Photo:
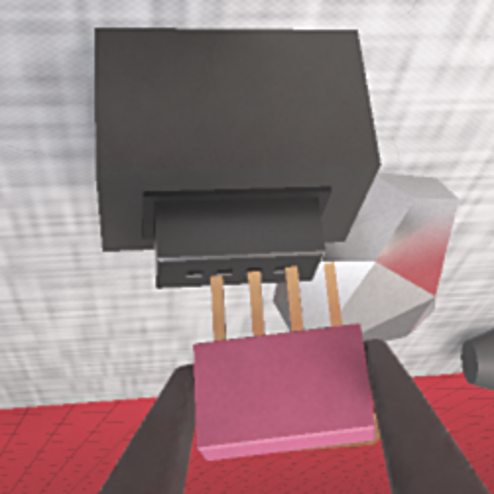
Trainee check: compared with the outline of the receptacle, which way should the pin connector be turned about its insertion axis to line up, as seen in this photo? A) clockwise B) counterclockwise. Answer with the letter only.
A
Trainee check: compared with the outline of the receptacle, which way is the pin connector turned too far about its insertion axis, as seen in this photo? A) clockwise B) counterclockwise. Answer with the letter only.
B
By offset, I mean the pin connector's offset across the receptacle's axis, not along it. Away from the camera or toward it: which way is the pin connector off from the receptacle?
toward
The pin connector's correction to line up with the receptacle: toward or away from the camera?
Away
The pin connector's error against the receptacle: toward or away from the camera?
Toward
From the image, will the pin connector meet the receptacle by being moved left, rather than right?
Yes
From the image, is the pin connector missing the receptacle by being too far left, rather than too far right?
No
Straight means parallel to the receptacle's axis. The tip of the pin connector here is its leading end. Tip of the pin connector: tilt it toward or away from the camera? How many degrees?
Toward, 2.2°
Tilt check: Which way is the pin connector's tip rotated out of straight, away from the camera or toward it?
The tip is rotated 2.2° away from the camera.
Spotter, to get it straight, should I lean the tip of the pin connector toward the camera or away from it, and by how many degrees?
Toward the camera, 2.2°
